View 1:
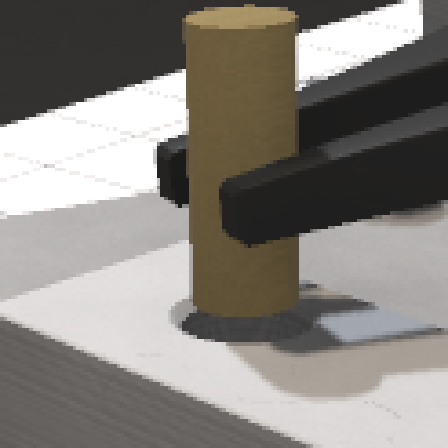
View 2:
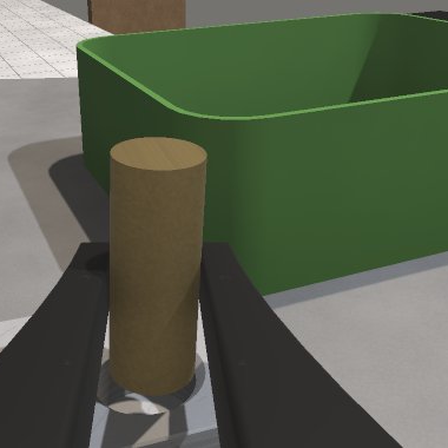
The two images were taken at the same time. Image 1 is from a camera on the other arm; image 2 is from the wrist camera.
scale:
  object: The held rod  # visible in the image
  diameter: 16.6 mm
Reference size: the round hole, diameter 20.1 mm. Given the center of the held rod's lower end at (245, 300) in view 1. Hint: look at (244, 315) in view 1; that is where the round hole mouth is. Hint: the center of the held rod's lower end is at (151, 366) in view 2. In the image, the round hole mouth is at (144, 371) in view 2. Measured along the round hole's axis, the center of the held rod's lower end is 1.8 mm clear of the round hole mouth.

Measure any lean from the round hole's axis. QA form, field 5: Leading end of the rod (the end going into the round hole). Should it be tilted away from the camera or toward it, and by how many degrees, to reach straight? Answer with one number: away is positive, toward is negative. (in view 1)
3°
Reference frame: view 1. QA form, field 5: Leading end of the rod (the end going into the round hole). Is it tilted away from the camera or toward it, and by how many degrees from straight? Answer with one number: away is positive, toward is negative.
-3°
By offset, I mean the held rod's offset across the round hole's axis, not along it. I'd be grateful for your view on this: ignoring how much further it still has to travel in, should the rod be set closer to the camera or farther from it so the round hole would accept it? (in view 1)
closer
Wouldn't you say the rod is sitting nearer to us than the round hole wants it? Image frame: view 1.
No
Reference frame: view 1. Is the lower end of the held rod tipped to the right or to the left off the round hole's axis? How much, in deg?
1° right
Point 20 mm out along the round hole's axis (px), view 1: (245, 191)
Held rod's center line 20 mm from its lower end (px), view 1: (243, 174)
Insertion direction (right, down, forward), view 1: [0.02, 0.89, 0.45]
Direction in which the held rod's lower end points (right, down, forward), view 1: [0.04, 0.91, 0.41]
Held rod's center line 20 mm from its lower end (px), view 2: (154, 274)
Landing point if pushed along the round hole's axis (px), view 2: (152, 374)
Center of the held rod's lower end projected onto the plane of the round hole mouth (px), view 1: (245, 311)
